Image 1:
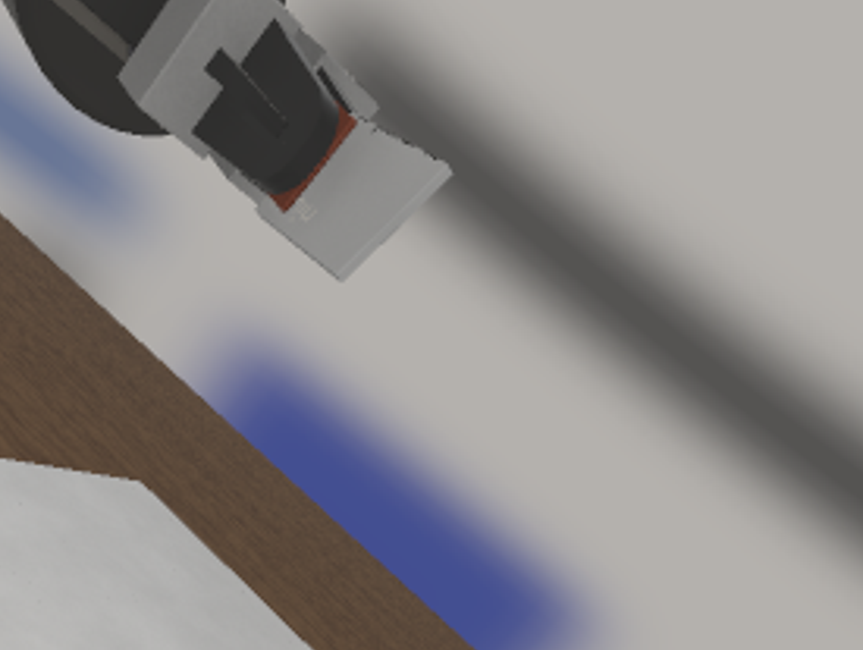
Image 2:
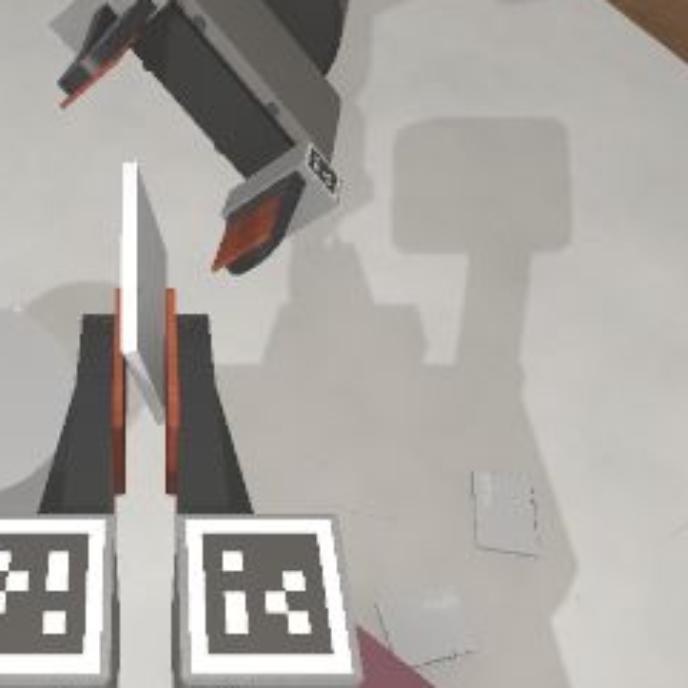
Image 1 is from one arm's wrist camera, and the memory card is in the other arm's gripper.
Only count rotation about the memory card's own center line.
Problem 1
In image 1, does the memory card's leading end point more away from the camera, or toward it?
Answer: toward
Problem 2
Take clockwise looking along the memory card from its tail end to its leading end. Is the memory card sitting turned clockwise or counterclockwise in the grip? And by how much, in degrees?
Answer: counterclockwise, 12°
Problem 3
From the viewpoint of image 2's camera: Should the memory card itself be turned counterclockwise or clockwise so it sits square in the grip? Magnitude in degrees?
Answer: clockwise, 12°
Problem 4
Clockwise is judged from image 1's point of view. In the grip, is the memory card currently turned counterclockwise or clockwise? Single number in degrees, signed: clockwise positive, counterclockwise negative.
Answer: 12
